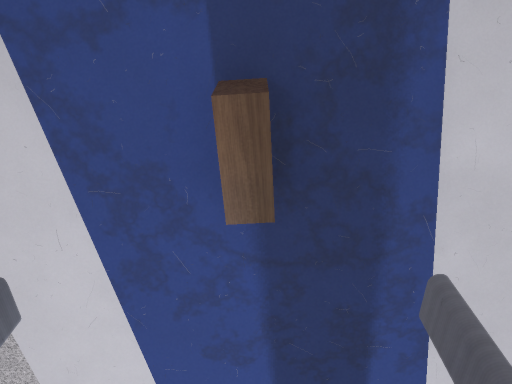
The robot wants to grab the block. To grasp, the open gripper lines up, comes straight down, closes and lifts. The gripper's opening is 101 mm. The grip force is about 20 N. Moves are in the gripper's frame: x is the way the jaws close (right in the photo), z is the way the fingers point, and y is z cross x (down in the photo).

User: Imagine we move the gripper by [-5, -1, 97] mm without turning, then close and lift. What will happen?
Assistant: It's held firmly, and lifts cleanly.

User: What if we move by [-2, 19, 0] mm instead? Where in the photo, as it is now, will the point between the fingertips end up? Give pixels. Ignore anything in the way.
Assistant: [214, 348]

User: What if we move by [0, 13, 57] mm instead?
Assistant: [233, 221]
